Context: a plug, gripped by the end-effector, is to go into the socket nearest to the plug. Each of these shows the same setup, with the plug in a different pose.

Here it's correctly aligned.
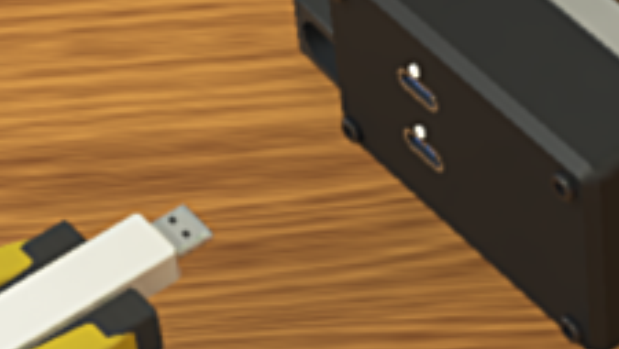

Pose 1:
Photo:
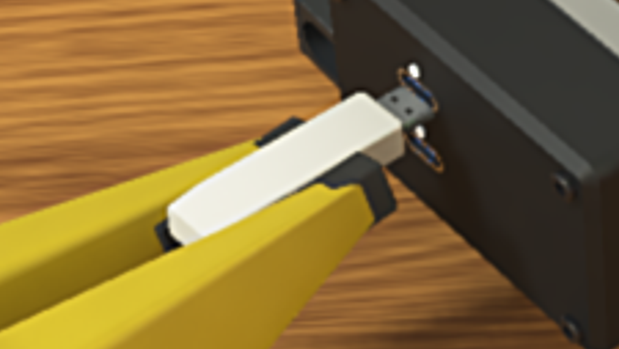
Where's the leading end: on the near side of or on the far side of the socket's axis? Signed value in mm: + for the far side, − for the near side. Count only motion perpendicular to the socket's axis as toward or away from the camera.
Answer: -1.4
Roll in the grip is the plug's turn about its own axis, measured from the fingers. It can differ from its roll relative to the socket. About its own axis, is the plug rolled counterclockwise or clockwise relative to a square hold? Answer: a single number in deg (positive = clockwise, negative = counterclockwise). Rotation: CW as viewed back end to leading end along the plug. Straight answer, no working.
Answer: +18
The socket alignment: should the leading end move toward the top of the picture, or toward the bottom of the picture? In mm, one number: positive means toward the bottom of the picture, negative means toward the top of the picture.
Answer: -1.7
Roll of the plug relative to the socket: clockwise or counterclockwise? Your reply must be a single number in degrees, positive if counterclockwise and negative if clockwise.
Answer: +2
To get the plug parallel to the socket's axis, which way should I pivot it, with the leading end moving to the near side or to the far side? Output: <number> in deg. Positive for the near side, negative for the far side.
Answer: +4

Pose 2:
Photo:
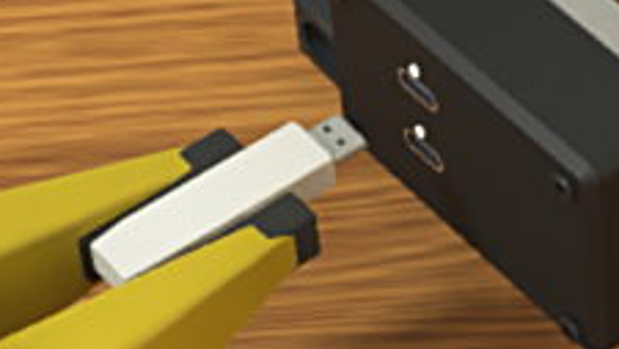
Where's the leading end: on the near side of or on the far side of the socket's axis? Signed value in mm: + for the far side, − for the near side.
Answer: 0.0
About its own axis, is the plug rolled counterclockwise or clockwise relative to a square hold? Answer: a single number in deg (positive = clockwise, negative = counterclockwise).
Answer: 0
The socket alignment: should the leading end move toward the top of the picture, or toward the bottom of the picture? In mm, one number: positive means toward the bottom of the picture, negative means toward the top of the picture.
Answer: -0.2
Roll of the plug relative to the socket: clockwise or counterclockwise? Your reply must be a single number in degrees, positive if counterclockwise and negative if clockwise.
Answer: 0
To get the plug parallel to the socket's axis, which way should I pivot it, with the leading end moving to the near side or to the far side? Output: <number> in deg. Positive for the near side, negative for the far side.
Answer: 0
